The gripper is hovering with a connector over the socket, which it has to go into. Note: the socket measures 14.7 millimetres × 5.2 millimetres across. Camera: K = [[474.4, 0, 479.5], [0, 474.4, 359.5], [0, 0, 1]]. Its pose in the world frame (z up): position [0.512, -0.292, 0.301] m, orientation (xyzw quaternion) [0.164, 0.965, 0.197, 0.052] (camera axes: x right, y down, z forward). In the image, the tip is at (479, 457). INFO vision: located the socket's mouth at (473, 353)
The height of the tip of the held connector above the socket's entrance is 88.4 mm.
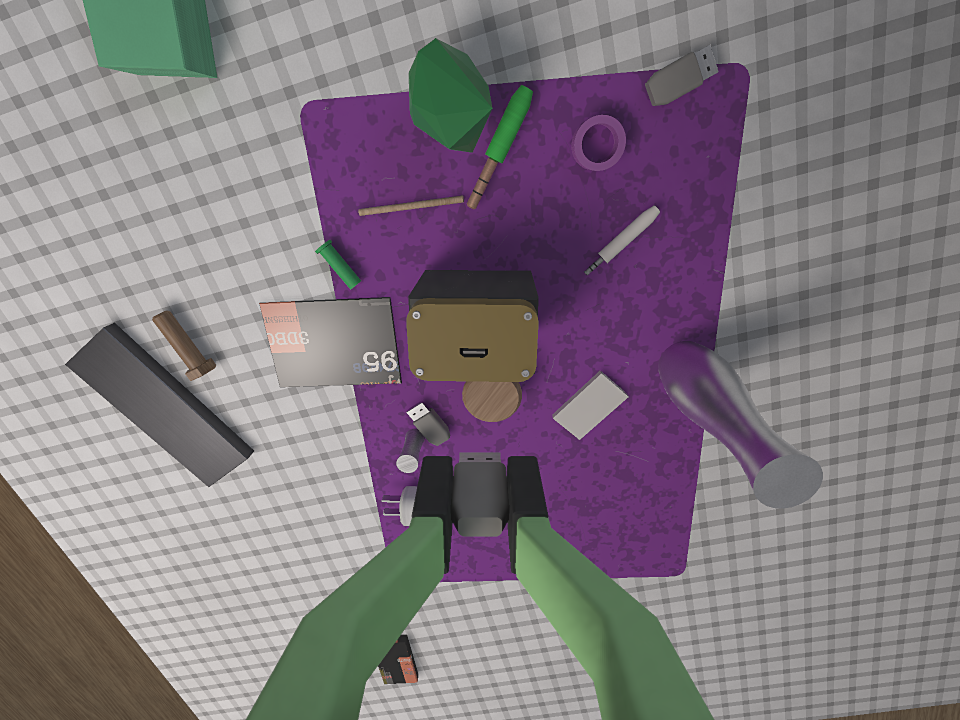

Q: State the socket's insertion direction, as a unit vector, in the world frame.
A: [0.00, 0.00, -1.00]

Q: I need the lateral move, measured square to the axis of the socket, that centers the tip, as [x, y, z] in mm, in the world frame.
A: [5.0, -4.6, 0.0]

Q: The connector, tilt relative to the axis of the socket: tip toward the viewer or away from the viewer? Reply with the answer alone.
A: away

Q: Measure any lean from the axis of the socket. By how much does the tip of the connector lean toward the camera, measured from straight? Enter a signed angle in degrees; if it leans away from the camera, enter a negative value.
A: -2°

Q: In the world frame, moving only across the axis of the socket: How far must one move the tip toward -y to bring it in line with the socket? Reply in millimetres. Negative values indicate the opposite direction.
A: 4.6

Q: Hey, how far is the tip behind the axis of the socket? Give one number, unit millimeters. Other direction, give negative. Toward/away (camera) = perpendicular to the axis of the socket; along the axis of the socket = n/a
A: 2.1

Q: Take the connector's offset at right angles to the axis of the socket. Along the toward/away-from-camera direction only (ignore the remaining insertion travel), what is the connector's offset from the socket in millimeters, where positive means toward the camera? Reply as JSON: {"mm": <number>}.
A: {"mm": -2.1}

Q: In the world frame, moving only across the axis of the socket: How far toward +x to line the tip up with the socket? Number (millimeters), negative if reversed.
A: 5.0
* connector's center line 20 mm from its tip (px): (479, 494)
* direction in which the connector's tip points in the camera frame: [0.00, -0.37, 0.93]
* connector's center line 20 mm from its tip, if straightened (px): (477, 495)
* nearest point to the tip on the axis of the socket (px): (461, 450)
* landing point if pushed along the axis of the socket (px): (486, 357)
